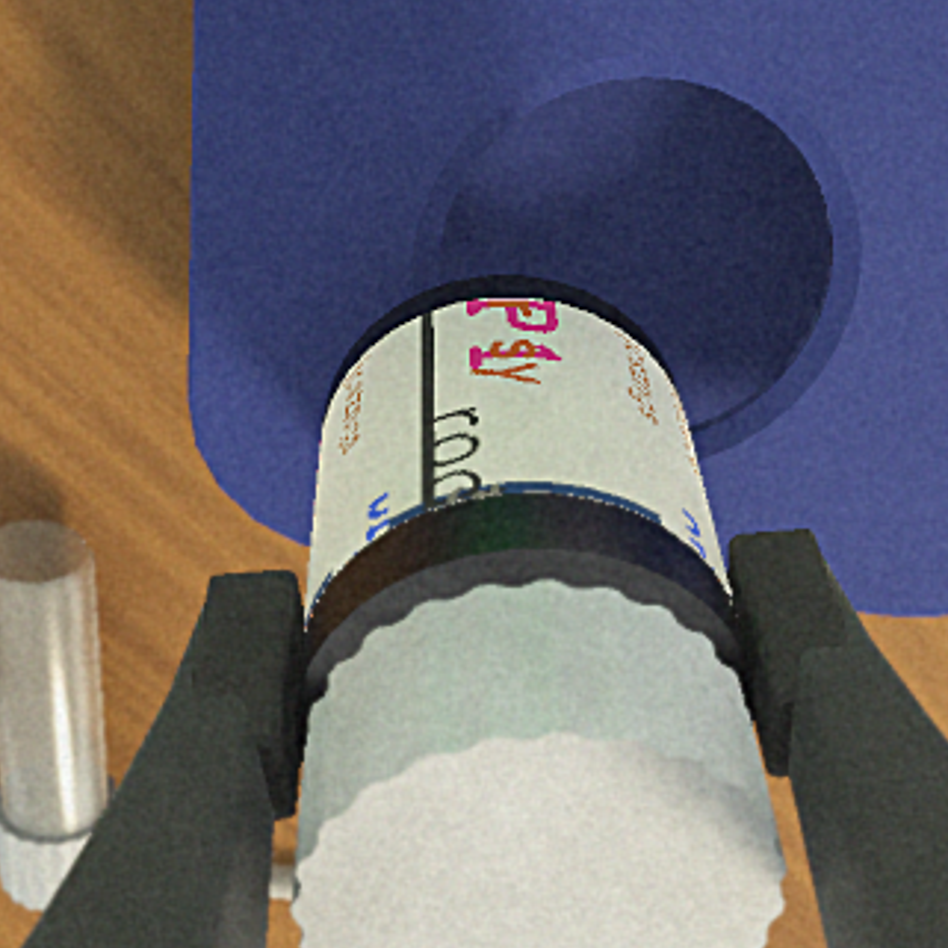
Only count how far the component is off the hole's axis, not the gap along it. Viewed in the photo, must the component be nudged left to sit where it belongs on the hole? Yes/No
No

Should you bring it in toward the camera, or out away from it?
In toward the camera
